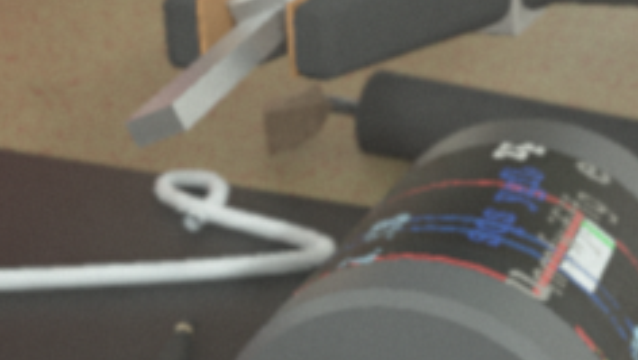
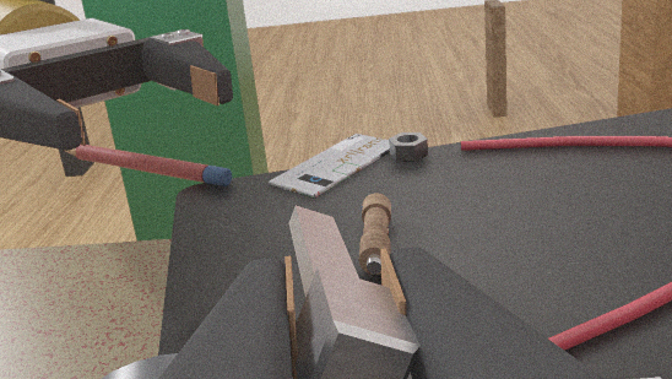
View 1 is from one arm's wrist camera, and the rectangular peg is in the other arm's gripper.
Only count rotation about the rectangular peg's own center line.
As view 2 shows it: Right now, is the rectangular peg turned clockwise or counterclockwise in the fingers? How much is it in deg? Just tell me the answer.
clockwise, 23°
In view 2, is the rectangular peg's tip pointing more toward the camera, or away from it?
away
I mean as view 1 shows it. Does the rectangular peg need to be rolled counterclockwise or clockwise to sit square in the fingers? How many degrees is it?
clockwise, 23°
